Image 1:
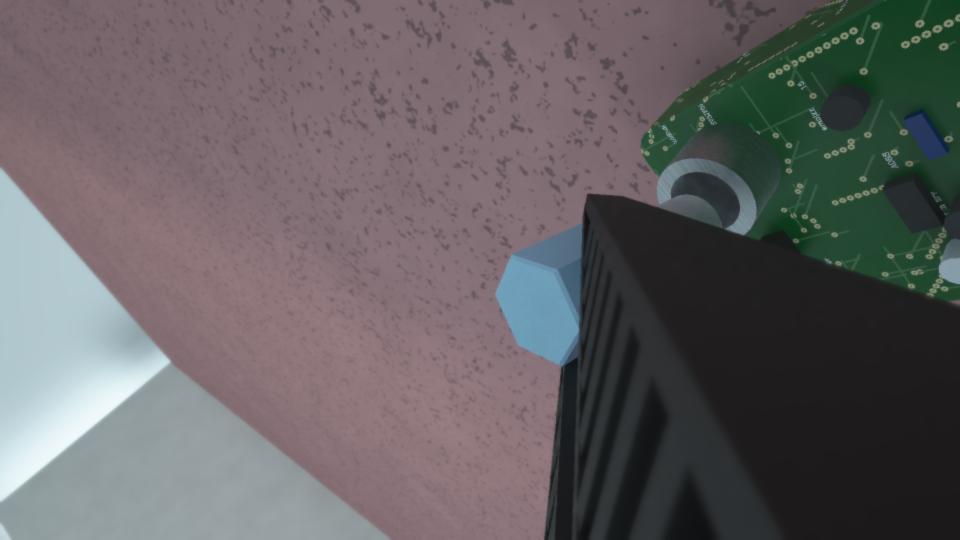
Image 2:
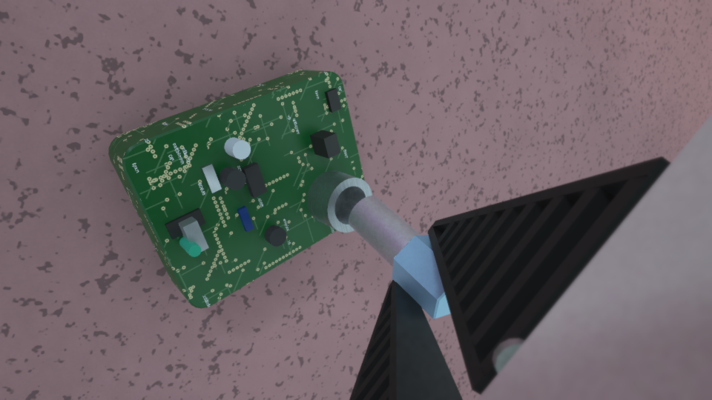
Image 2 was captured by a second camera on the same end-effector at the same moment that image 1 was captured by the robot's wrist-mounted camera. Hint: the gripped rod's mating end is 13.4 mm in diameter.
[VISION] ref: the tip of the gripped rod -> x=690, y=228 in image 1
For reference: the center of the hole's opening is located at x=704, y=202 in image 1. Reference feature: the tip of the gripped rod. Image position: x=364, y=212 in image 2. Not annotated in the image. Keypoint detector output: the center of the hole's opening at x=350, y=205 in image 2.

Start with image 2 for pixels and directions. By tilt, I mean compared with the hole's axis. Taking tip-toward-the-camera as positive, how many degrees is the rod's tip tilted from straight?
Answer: 11.4 degrees
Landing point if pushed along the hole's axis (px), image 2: x=348, y=205
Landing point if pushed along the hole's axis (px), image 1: x=709, y=202

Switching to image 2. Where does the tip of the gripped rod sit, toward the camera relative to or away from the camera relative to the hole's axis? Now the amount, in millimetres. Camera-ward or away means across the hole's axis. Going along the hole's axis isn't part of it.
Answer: Toward, 0.9 mm
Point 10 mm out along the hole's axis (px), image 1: x=682, y=231
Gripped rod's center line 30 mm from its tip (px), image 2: x=425, y=267
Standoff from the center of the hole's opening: 8.8 mm
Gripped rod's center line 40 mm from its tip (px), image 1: x=547, y=304

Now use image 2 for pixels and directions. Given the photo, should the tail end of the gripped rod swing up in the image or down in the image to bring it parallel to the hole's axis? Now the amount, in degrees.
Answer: Up, 15.9°

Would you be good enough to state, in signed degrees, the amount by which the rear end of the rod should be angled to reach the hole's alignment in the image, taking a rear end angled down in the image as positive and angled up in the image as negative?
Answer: -15.9°

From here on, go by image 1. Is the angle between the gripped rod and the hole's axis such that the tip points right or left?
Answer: Right
